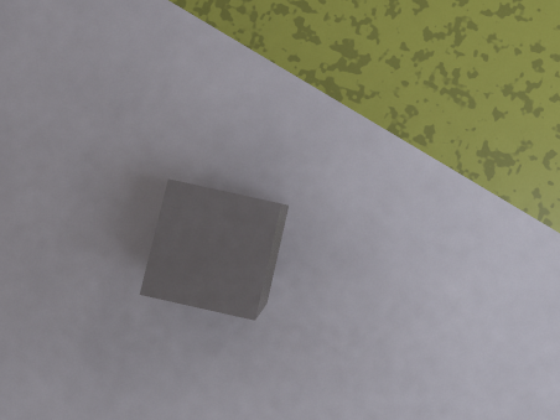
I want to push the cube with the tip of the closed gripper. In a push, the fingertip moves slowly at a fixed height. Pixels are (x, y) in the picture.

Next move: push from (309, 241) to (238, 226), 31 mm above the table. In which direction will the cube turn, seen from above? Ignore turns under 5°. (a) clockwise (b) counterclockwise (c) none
b
